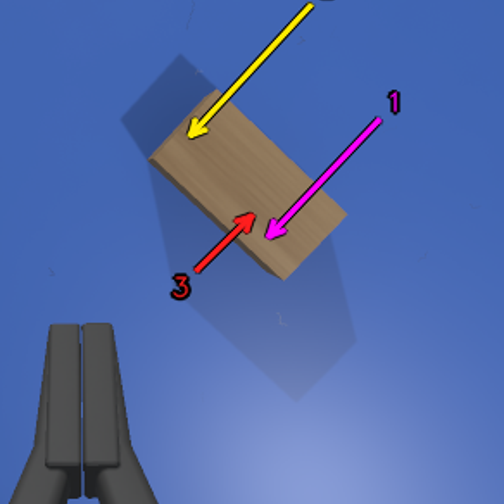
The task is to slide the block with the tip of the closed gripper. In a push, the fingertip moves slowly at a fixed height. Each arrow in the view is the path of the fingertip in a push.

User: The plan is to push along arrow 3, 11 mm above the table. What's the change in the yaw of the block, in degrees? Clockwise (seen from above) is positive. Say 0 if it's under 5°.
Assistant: -23
